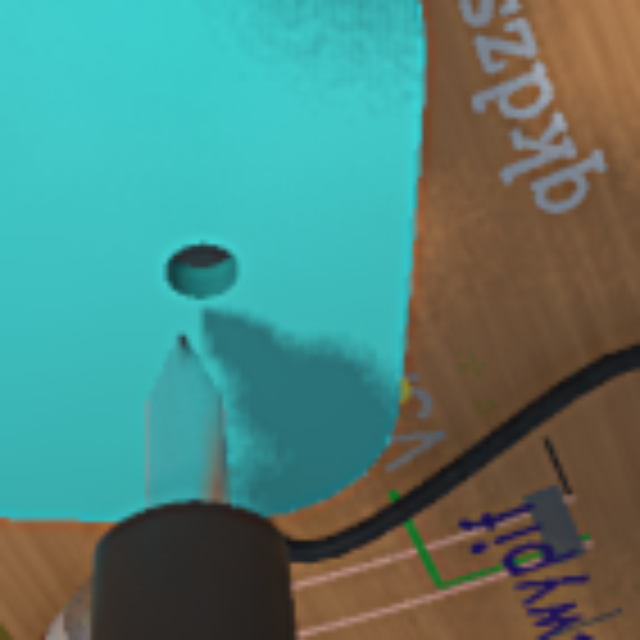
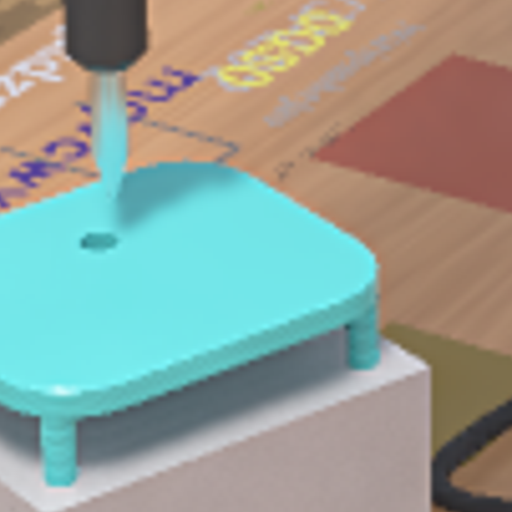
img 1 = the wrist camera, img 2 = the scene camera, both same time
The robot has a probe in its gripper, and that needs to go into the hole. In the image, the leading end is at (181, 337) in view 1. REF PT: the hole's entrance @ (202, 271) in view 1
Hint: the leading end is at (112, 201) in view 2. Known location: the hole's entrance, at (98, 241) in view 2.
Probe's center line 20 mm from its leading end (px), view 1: (188, 508)
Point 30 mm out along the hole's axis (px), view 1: (206, 515)
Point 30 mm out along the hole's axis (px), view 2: (89, 64)
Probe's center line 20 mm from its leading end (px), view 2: (107, 81)
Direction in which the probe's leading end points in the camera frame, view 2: [0.03, 0.88, 0.48]
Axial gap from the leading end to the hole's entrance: 7 mm
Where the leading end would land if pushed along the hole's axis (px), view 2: (114, 241)
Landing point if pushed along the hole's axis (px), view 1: (181, 288)
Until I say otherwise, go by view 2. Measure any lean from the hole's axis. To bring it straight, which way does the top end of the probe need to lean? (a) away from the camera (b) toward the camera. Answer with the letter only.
b
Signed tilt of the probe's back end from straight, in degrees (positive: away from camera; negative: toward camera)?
+2°
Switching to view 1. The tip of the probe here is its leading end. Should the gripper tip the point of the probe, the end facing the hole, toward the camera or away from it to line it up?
Away from it
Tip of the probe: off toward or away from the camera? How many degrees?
Toward, 2°
